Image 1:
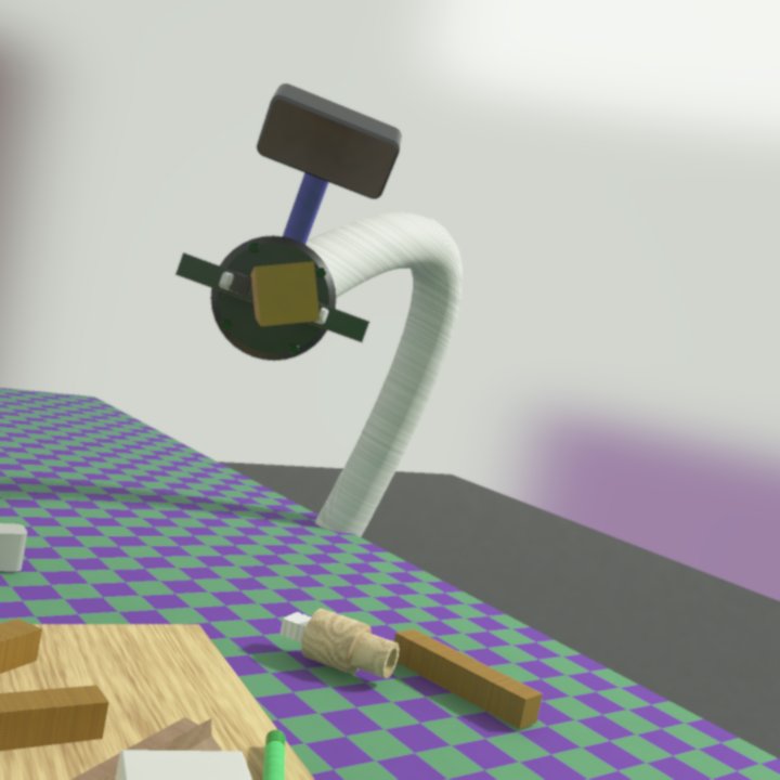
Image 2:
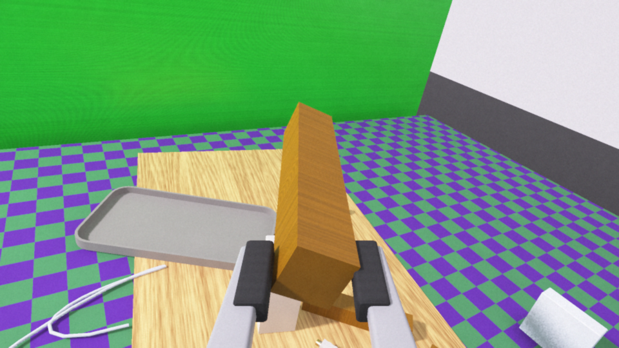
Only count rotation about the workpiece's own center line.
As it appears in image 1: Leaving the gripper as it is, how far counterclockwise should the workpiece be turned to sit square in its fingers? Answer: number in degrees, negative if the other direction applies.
-25.7
